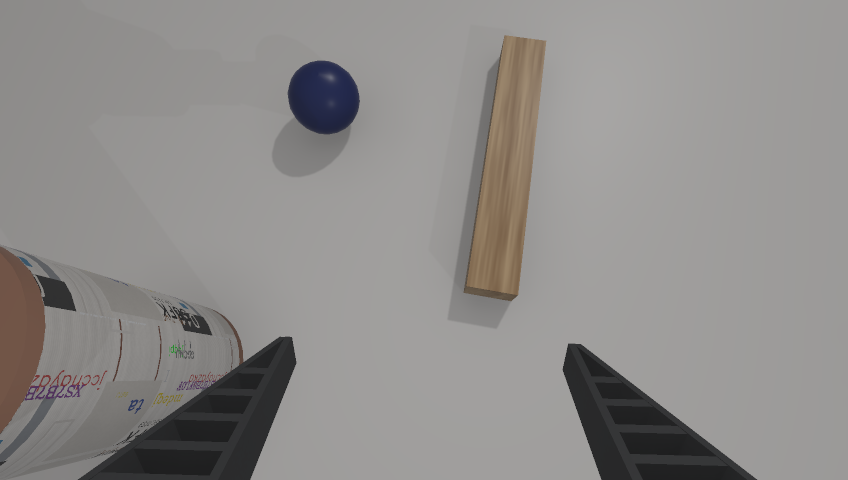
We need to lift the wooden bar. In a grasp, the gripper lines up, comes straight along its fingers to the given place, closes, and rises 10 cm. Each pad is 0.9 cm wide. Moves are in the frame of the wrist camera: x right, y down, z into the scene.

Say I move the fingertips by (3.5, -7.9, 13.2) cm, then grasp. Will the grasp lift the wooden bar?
Yes

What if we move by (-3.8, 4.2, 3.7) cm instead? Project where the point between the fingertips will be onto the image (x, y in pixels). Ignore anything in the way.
(322, 441)

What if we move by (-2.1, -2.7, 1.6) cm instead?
(359, 250)

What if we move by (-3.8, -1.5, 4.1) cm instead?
(323, 280)

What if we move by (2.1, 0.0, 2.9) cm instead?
(490, 329)
